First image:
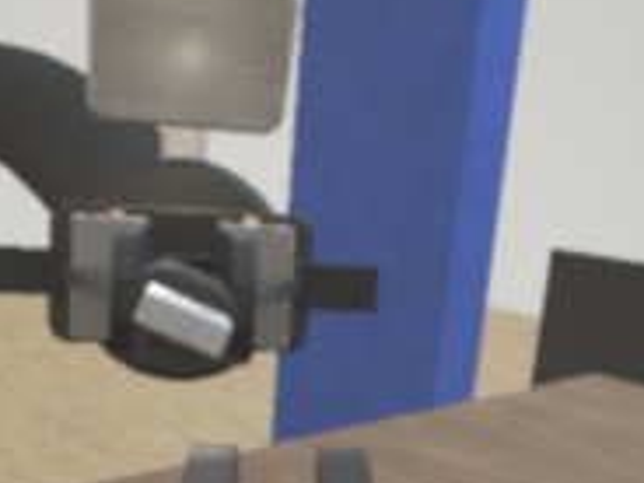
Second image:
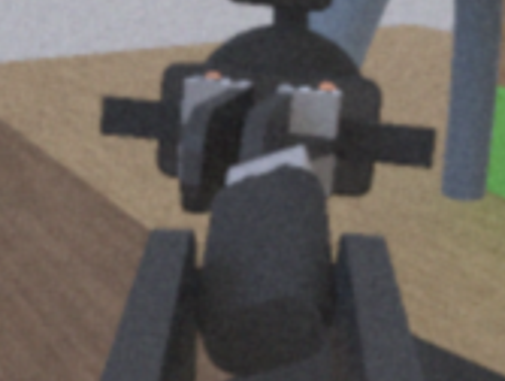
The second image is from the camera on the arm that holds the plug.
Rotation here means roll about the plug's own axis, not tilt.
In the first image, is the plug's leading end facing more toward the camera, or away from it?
toward

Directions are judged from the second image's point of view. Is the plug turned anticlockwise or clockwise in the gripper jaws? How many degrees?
anticlockwise, 21°
